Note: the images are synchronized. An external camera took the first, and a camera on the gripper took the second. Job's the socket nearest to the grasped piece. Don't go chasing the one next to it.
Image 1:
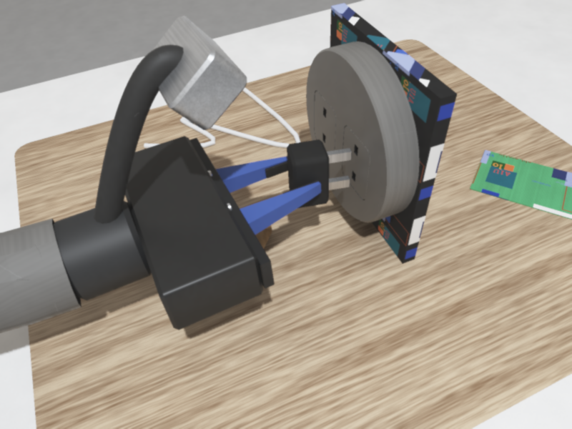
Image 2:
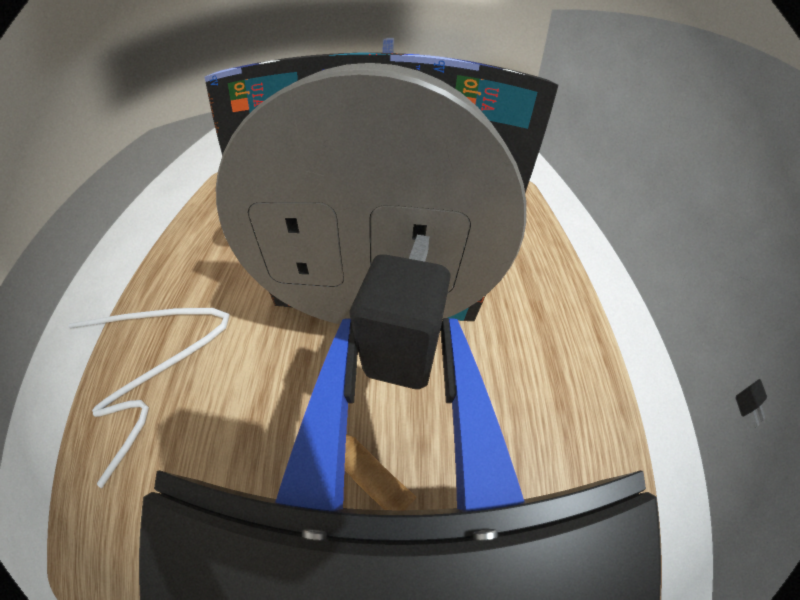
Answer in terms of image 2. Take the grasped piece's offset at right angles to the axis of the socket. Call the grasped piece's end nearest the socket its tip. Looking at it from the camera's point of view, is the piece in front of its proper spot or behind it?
behind
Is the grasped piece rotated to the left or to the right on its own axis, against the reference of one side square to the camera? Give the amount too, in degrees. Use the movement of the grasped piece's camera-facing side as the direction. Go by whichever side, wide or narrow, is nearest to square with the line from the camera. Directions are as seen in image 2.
9° left
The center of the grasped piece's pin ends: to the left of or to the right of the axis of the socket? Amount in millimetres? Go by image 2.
2 mm right
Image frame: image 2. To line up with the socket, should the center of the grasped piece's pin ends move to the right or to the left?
Left
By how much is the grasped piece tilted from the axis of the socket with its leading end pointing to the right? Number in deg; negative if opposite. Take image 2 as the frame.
+12
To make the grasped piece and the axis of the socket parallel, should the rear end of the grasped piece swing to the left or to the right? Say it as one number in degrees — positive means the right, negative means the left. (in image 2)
+12
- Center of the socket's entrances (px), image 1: x=354, y=163
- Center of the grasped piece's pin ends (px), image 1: x=350, y=167
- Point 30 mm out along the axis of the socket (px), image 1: x=312, y=176
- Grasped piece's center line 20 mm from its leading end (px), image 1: x=319, y=172
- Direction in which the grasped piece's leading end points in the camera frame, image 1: [0.98, -0.16, 0.09]
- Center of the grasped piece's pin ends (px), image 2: x=421, y=265
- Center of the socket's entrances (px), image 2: x=416, y=255
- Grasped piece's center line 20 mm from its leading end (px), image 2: x=408, y=308
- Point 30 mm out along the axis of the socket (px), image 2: x=414, y=323
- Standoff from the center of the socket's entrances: 4 mm
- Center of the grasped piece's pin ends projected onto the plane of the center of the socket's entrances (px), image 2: x=421, y=257
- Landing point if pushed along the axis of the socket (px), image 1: x=356, y=166
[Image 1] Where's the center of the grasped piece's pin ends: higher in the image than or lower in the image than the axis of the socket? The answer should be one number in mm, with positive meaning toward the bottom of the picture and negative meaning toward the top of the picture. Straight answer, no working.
+2
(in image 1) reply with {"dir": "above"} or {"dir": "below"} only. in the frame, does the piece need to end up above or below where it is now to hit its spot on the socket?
{"dir": "above"}
